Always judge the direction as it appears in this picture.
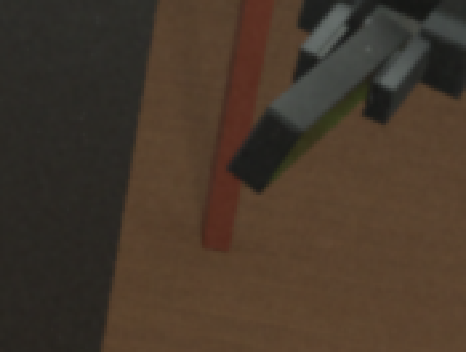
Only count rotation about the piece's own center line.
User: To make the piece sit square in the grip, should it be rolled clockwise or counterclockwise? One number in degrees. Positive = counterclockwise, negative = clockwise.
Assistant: 13
